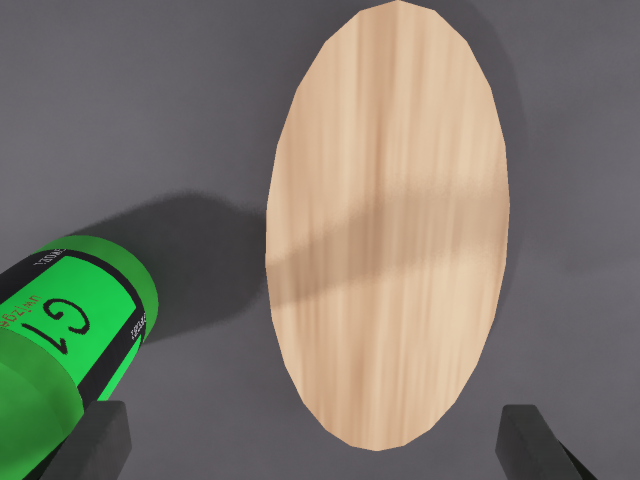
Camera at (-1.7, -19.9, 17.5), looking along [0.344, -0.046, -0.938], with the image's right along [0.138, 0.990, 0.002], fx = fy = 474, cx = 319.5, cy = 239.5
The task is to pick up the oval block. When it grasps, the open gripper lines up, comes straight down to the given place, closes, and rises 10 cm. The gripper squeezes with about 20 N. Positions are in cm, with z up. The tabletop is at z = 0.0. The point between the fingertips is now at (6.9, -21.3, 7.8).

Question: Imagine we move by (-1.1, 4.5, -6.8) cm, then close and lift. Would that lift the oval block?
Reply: No

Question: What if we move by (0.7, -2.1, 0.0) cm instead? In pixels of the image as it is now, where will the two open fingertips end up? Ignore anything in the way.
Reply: (59, 454) and (419, 457)

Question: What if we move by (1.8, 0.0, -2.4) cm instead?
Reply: (174, 417) and (471, 420)

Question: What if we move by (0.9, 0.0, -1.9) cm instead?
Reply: (163, 402) and (476, 405)

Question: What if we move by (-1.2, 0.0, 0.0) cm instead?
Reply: (116, 387) and (497, 391)
